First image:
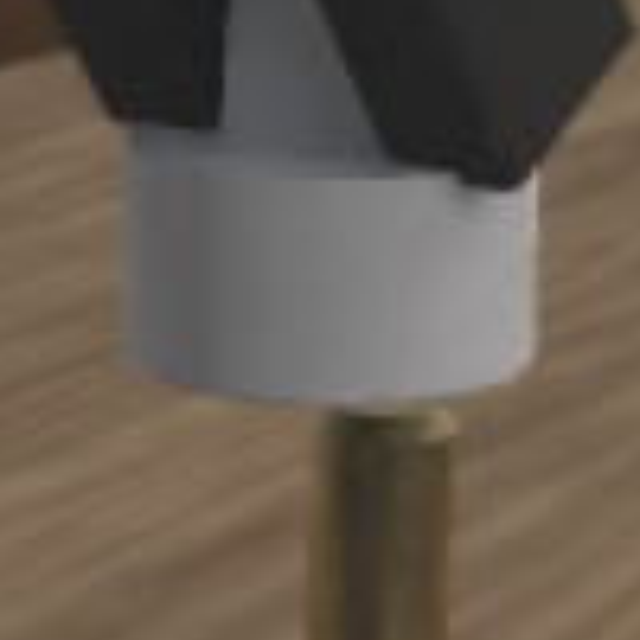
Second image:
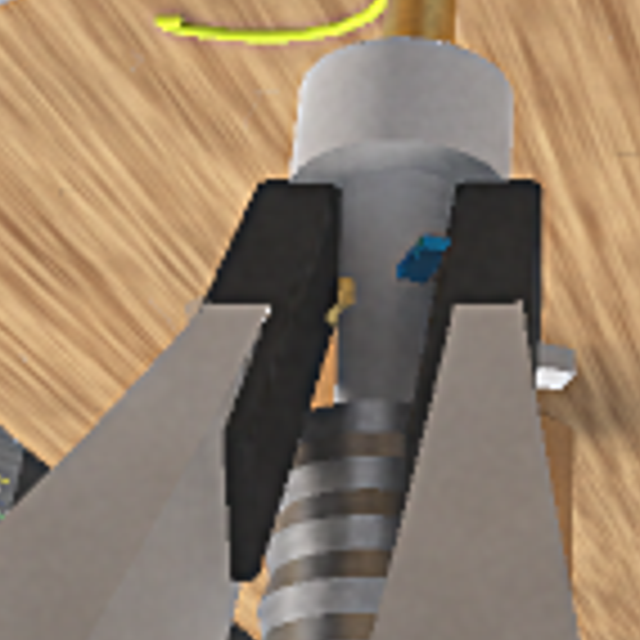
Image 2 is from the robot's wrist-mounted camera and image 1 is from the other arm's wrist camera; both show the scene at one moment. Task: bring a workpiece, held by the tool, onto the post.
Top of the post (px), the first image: [385, 402]
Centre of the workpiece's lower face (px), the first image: [326, 356]
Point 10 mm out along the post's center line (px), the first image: [393, 169]
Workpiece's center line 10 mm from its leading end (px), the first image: [329, 117]
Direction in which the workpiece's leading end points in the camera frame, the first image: [0.02, 0.97, 0.25]
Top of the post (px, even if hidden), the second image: [413, 92]
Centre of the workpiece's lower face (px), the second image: [407, 94]
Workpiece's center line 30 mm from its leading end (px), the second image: [378, 478]
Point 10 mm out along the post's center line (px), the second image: [403, 202]
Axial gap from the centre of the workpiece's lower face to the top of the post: 3 mm
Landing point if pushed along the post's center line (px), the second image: [410, 66]
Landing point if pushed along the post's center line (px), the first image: [324, 419]
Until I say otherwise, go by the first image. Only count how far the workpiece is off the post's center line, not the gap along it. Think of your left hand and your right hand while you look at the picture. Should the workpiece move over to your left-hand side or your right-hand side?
It should move over to the right-hand side.
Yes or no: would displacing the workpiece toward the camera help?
No
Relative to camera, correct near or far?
Far
